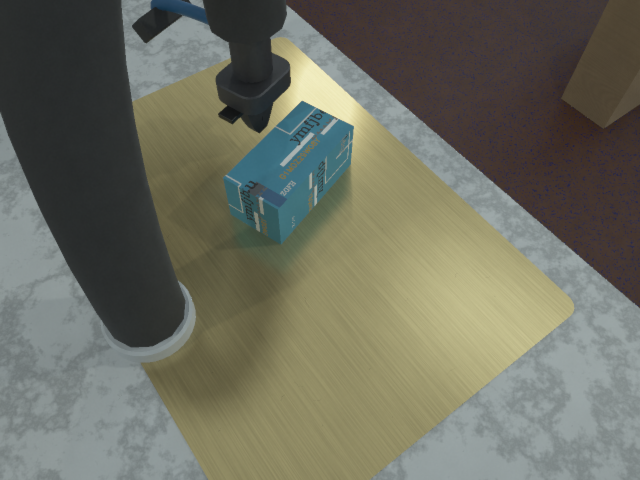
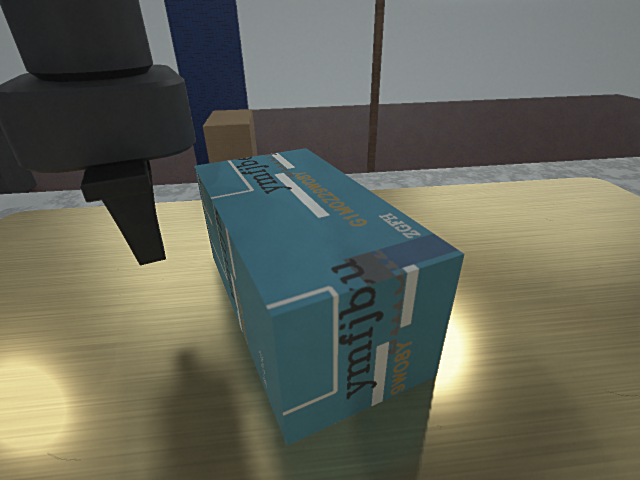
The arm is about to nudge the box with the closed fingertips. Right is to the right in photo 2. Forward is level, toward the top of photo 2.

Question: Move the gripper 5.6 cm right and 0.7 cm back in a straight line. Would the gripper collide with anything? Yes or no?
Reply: Yes
